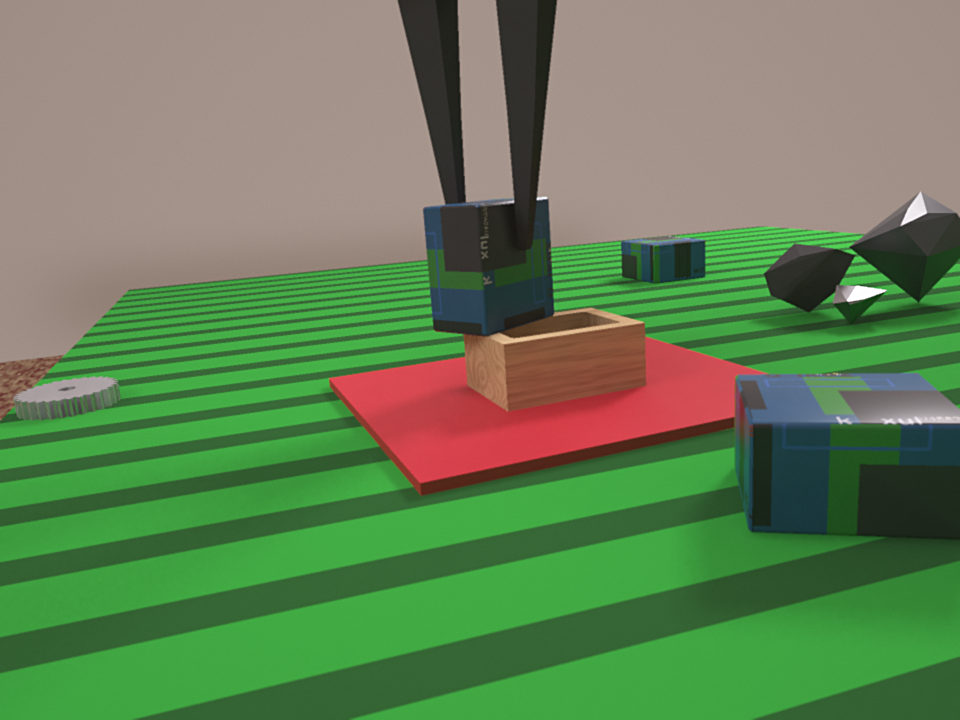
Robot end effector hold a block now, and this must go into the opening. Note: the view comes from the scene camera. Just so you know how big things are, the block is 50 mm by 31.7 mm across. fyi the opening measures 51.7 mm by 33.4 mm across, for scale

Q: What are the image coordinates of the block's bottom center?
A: (495, 323)
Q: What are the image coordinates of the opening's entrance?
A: (551, 324)
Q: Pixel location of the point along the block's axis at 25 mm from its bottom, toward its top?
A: (491, 268)
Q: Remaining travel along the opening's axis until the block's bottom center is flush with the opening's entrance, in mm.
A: 0.3 mm
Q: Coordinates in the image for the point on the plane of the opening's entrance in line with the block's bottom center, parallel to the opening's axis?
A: (495, 324)
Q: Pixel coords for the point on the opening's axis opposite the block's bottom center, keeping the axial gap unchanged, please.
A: (551, 323)
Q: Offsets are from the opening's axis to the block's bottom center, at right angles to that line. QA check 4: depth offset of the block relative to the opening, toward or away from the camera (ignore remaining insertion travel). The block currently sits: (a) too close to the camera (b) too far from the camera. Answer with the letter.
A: b
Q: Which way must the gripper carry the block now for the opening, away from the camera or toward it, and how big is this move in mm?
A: Toward the camera, 7.6 mm.
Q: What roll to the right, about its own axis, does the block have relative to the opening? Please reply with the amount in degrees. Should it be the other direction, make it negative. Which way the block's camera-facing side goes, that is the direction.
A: 29
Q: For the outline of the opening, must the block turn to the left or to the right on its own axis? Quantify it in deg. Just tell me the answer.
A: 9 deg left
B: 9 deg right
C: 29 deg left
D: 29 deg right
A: C
